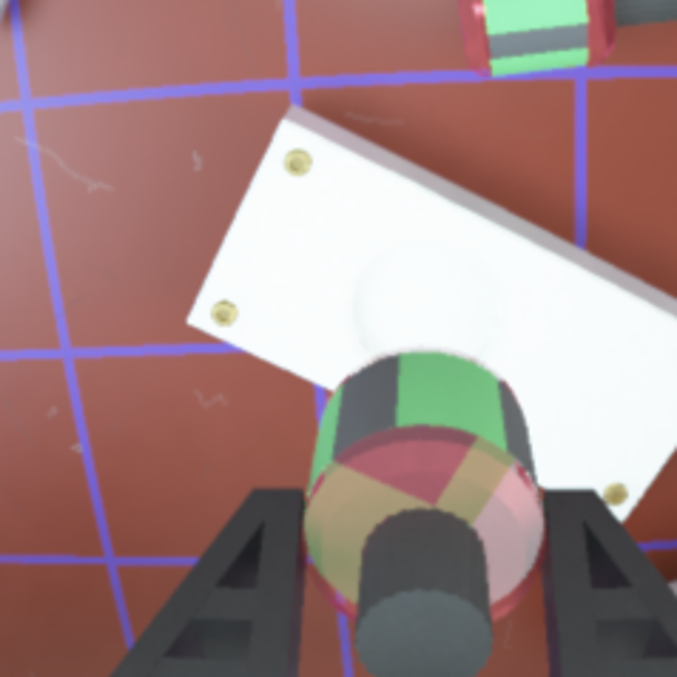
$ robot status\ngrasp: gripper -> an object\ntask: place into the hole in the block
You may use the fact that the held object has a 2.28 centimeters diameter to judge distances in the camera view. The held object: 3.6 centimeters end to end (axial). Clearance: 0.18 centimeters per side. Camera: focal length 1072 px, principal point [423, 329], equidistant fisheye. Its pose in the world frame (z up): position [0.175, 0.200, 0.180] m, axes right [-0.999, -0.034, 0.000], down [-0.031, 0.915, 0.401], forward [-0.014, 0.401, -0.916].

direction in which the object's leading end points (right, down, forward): [0.00, -0.40, 0.92]
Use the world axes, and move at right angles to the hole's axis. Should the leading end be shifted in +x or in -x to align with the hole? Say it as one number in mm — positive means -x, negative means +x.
1
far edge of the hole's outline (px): [425, 382]
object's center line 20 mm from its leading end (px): [423, 533]
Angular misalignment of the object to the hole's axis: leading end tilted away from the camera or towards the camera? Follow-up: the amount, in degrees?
0°
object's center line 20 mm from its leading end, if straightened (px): [423, 533]
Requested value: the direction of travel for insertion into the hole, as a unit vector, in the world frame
[0.00, 0.00, -1.00]
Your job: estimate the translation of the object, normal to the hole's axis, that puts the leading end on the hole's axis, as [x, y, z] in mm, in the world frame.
[-0.9, 17.0, 0.0]
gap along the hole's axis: 73 mm
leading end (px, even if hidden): [423, 430]
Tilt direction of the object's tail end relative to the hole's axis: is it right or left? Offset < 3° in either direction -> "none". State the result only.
none
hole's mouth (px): [425, 316]
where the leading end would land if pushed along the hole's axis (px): [423, 225]
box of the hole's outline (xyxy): [351, 246, 498, 382]
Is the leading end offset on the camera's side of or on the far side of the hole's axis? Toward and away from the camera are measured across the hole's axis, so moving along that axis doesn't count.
camera's side
